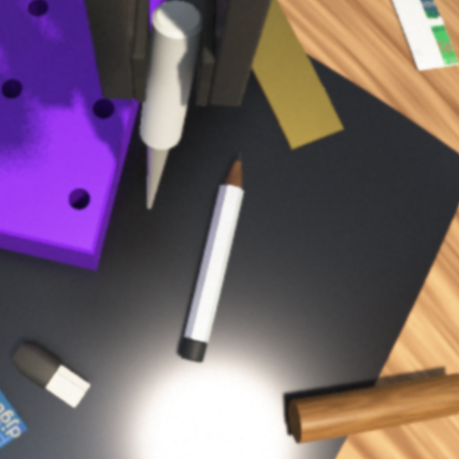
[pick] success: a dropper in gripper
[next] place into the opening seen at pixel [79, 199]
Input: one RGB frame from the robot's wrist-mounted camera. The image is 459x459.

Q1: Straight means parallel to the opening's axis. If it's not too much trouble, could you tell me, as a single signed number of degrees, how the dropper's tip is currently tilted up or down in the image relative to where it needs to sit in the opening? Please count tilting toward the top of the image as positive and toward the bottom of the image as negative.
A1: -15°

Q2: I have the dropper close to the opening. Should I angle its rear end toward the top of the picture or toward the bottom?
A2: Bottom

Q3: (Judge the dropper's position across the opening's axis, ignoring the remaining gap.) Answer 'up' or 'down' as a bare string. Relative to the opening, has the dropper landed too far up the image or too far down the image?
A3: down

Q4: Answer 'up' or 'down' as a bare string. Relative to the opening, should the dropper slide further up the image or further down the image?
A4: up

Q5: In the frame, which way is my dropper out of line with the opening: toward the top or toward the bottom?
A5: bottom

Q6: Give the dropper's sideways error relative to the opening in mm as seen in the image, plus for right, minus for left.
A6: +22.7 mm
